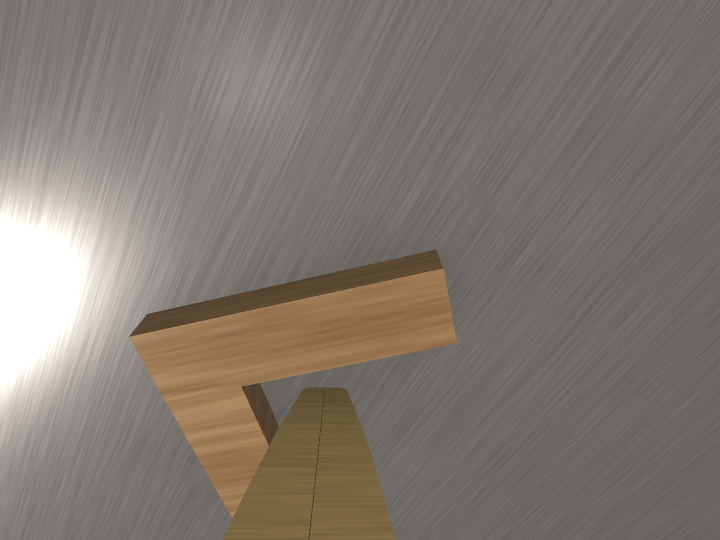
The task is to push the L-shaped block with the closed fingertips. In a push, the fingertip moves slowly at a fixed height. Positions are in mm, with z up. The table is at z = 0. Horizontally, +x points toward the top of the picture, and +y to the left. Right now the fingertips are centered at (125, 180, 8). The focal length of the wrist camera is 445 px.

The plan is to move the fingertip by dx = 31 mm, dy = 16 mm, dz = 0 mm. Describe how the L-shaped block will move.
It slides, and turns counterclockwise by about 15° (seen from above).
